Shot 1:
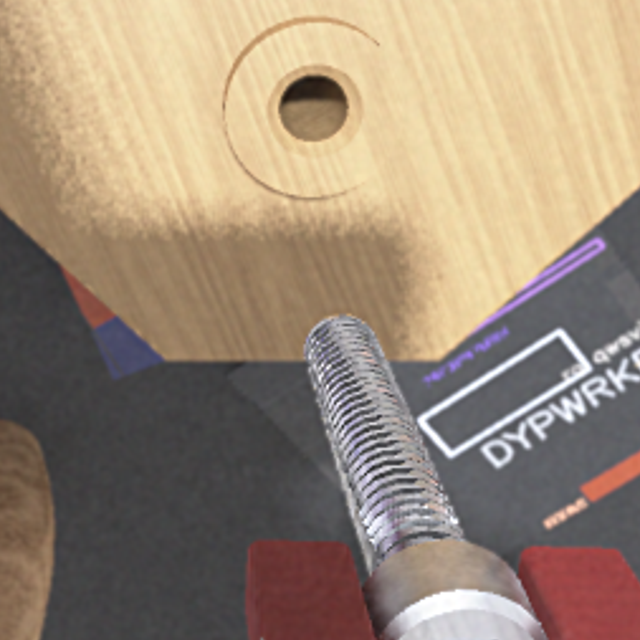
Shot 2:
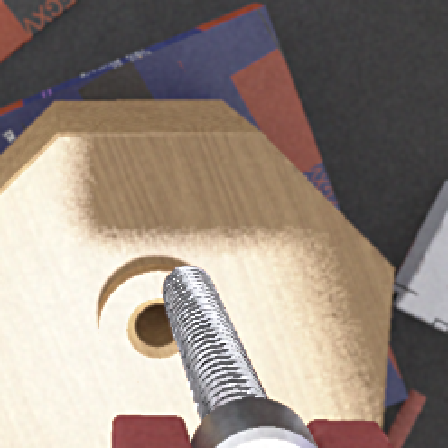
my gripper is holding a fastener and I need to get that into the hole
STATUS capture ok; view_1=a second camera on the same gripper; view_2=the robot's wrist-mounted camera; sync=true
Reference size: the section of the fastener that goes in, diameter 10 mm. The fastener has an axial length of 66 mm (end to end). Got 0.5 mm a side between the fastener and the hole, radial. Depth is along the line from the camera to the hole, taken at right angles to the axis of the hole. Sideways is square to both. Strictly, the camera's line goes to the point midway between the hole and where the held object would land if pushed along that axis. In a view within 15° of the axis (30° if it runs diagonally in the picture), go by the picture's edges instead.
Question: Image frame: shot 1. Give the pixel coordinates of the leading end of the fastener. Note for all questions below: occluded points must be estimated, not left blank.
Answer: (340, 346)

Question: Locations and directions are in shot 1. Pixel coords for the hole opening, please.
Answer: (315, 111)

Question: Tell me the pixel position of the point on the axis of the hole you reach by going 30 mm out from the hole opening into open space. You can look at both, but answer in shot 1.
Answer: (342, 166)

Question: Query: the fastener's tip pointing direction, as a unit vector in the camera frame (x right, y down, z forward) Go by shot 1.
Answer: [-0.01, -0.28, 0.96]

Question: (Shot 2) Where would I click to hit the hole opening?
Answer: (159, 328)

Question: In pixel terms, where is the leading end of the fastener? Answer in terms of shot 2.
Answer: (187, 289)

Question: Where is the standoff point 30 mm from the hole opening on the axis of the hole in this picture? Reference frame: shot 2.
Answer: (178, 389)

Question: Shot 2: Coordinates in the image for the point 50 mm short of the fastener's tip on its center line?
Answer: (239, 424)

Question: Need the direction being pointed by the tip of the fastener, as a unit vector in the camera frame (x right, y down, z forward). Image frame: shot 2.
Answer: [0.01, -0.20, 0.98]

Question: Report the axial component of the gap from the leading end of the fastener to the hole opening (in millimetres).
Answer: 36 mm

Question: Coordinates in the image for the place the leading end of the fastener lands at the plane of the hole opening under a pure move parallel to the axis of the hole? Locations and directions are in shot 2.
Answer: (162, 231)

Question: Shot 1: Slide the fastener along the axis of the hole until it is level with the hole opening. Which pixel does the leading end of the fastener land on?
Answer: (308, 252)

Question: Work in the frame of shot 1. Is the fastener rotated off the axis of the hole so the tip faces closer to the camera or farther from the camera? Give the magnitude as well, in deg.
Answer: 0°

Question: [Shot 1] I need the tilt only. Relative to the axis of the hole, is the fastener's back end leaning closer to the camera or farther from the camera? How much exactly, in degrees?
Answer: 0°

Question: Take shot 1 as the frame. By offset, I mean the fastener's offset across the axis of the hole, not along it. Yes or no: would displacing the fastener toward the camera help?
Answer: Yes

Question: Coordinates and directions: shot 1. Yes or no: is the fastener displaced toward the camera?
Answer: No

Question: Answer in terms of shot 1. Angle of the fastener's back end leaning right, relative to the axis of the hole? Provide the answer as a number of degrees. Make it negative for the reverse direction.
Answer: 1

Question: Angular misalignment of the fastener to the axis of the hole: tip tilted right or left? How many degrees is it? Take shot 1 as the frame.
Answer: left, 1°
